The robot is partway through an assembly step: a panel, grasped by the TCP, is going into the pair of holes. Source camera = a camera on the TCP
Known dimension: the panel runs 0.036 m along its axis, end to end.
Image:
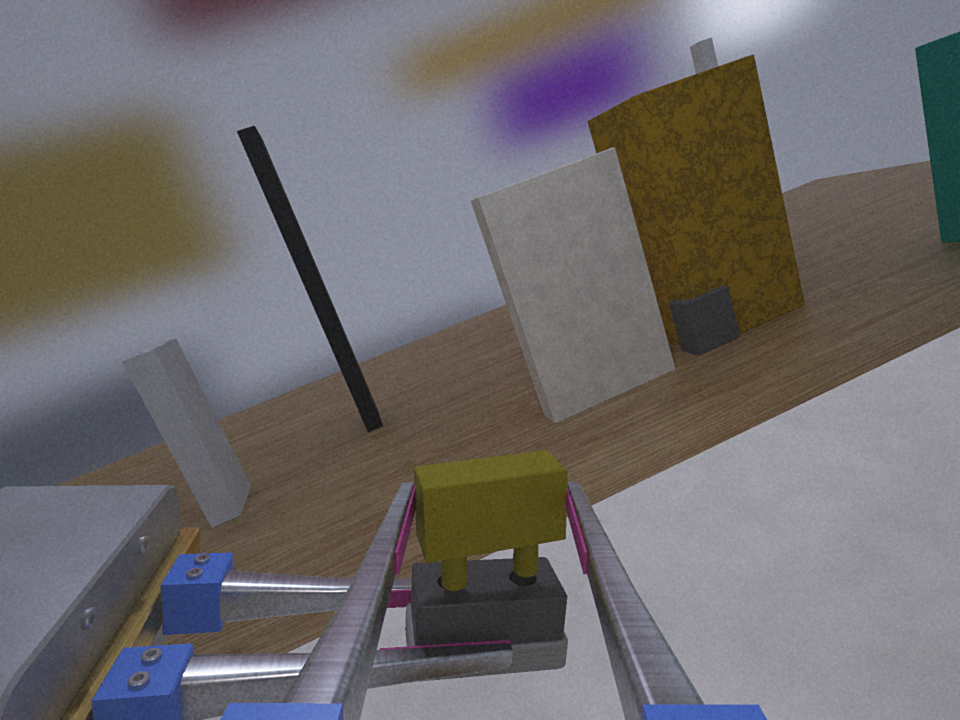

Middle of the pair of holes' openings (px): (487, 579)
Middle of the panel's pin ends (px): (490, 577)
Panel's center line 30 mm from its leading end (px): (490, 486)
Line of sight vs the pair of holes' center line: 57 degrees
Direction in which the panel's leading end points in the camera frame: [0.01, 0.97, 0.24]
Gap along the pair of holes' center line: 2.9 mm
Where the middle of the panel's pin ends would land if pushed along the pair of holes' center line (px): (490, 586)

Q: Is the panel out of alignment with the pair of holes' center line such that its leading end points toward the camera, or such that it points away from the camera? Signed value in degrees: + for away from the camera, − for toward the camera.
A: 2

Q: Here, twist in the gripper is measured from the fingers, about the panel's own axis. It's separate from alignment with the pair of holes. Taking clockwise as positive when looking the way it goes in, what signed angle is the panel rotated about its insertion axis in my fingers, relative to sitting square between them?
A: -17°

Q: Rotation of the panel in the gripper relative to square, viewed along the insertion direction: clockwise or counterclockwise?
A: Counterclockwise

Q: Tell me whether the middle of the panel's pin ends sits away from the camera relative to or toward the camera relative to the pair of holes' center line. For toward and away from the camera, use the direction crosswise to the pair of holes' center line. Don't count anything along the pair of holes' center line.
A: Toward

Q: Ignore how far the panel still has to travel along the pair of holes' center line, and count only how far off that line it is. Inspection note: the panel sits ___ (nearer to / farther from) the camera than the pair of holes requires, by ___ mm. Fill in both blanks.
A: Nearer to, 3.4 mm

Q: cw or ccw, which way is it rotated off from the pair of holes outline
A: ccw

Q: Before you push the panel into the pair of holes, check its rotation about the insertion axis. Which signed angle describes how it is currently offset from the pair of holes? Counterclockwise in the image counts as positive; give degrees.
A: +6°
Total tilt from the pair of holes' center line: 4 degrees
